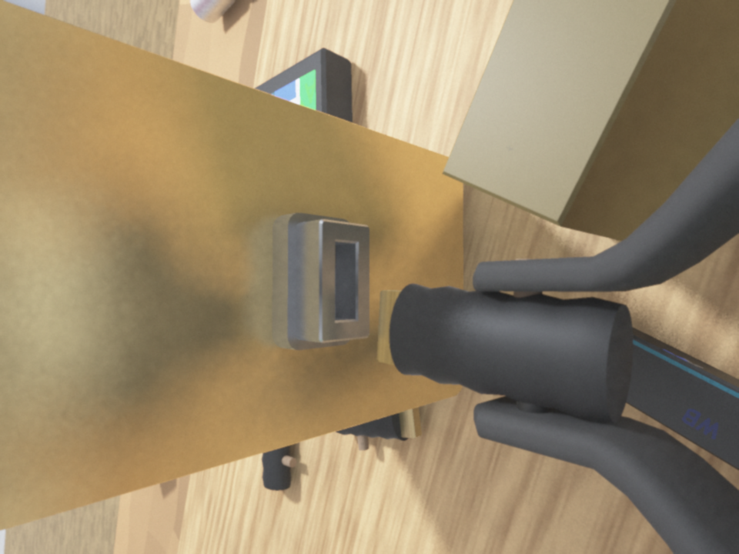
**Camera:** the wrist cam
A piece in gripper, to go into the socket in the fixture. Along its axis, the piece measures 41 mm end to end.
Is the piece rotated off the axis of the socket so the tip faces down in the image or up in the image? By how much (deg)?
up, 4°

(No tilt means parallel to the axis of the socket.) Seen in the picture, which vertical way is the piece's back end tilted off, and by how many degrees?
Down, 4°

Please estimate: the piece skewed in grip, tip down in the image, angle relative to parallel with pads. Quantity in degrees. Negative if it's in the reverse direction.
-4

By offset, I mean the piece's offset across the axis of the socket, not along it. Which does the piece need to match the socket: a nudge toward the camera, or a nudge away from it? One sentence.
It needs a nudge toward the camera.

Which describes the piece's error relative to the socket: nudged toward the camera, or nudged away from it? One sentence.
It's nudged away from the camera.

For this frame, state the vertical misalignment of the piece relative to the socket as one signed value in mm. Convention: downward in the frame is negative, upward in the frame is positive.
-8.2 mm

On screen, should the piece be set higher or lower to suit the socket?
higher

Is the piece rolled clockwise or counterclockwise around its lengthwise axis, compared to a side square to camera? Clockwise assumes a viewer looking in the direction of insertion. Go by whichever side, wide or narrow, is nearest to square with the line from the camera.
counterclockwise
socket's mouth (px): [347, 281]
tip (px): [384, 325]
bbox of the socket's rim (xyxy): [336, 241, 357, 320]
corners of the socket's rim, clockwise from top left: [336, 241], [357, 243], [357, 319], [336, 320]
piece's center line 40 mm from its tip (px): [613, 362]
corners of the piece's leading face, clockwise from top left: [380, 291], [392, 291], [389, 357], [376, 359]
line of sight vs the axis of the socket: 43°
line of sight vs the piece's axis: 49°
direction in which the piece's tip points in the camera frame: [-0.72, -0.05, 0.69]
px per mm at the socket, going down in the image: 5.1
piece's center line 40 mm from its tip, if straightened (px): [614, 342]
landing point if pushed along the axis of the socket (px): [358, 323]
